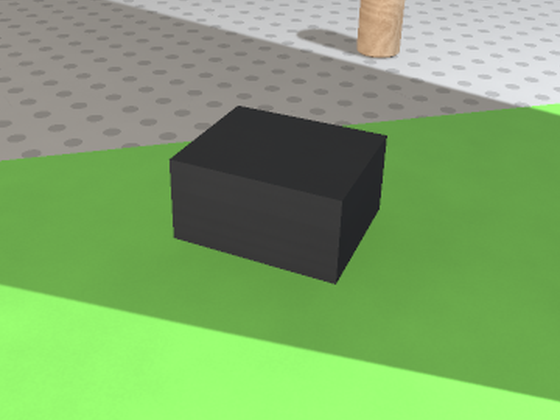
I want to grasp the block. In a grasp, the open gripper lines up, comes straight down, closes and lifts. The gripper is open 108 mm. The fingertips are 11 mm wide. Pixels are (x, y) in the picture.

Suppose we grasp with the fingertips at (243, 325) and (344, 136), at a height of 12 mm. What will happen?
It's held firmly, and lifts cleanly.
